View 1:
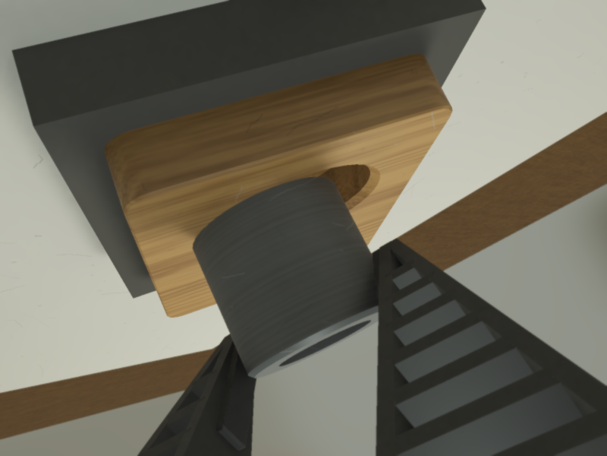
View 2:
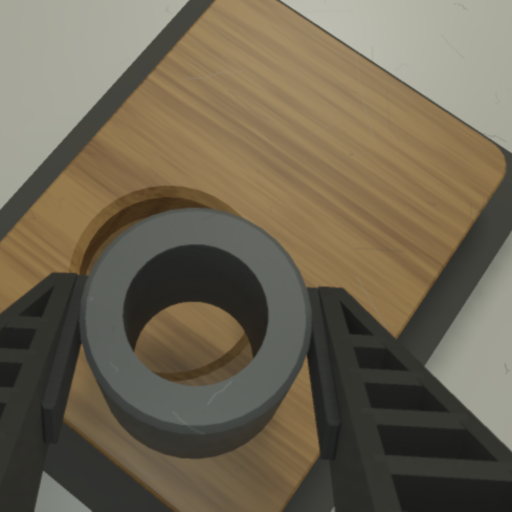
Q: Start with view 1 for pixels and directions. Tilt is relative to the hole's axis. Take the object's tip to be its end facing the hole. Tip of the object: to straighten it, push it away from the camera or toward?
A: Away
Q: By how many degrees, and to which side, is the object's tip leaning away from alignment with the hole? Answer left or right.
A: 4 degrees, left
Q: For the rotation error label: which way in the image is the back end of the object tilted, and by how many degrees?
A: Right, 4°
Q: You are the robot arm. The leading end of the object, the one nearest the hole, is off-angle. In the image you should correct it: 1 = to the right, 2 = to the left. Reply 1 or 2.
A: 1
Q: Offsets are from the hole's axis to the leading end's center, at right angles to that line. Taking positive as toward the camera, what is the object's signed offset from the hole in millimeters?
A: +12.8 mm
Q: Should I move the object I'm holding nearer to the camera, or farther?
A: I should move it farther.
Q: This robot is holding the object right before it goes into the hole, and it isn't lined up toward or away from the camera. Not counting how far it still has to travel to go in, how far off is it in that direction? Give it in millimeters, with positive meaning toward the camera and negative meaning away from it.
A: +12.8 mm
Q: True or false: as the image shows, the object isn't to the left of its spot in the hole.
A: False
